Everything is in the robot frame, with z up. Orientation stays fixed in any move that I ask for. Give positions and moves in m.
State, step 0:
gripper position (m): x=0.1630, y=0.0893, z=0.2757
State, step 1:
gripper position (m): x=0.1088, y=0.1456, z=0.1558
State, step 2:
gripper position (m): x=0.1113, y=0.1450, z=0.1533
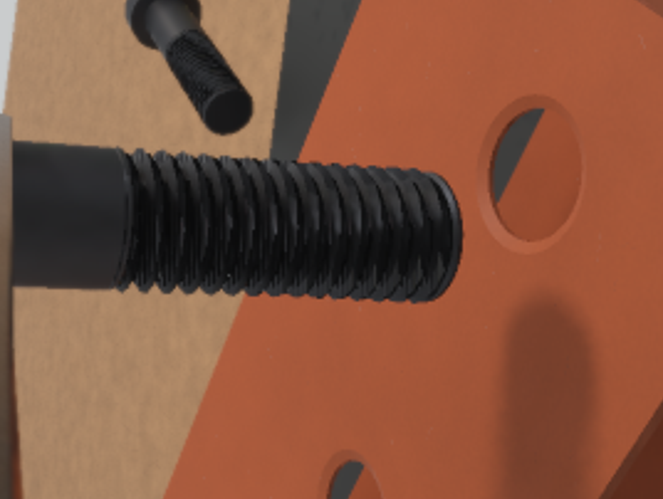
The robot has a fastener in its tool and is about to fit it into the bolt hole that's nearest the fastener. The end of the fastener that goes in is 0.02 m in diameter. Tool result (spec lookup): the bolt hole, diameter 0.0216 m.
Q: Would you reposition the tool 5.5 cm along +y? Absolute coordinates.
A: x=0.1113, y=0.2000, z=0.1533
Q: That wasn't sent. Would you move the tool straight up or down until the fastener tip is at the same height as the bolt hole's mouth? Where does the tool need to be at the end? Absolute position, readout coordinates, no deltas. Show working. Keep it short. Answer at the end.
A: Now at x=0.1113, y=0.1450, z=0.1533
Move by x=0.0000, y=0.0000, z=-0.0215
x: 0.1113 + 0.0000 = 0.1113
y: 0.1450 + 0.0000 = 0.1450
z: 0.1533 - 0.0215 = 0.1318
Answer: x=0.1113, y=0.1450, z=0.1318
